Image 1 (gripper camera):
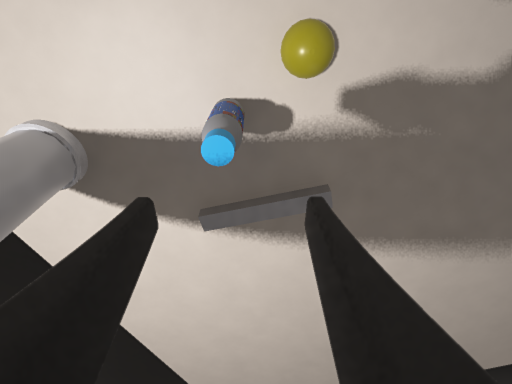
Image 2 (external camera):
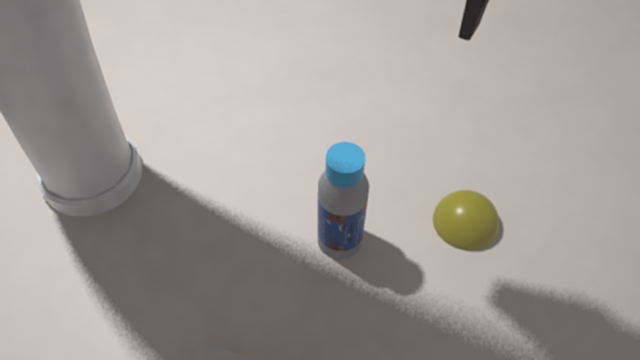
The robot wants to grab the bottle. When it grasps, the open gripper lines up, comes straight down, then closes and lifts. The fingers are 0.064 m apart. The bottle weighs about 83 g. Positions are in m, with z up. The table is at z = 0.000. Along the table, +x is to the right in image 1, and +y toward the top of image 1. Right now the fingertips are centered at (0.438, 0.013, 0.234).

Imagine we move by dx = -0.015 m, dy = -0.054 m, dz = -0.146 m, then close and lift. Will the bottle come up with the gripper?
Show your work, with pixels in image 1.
Open fingertips: (196, 172) and (261, 172)
Their height above the table: 0.088 m
Way in: clear.
Between the pads: nothing. They close 0.009 m to the side of it.
Answer: No.

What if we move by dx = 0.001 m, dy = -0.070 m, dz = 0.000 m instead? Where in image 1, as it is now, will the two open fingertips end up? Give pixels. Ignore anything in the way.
(180, 315) and (295, 315)

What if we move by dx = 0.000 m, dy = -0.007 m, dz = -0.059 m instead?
(187, 166) and (289, 166)

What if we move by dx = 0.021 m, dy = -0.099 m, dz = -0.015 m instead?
(223, 322) and (319, 321)

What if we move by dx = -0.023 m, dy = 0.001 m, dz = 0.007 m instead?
(92, 221) and (252, 221)

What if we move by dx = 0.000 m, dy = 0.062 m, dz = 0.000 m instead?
(118, 50) and (324, 50)

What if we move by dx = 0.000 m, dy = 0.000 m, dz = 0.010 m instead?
(147, 227) and (309, 226)

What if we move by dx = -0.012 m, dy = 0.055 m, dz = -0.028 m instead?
(123, 65) and (278, 65)
